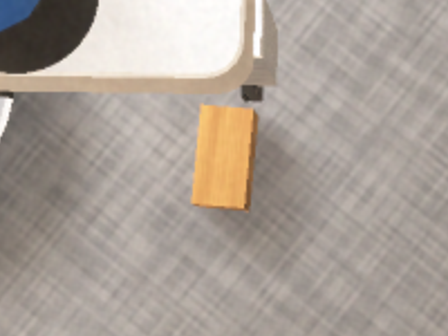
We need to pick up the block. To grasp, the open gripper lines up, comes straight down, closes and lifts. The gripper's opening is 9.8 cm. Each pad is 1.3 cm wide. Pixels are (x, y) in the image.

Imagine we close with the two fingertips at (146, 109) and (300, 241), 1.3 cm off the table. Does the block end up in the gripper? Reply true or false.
true
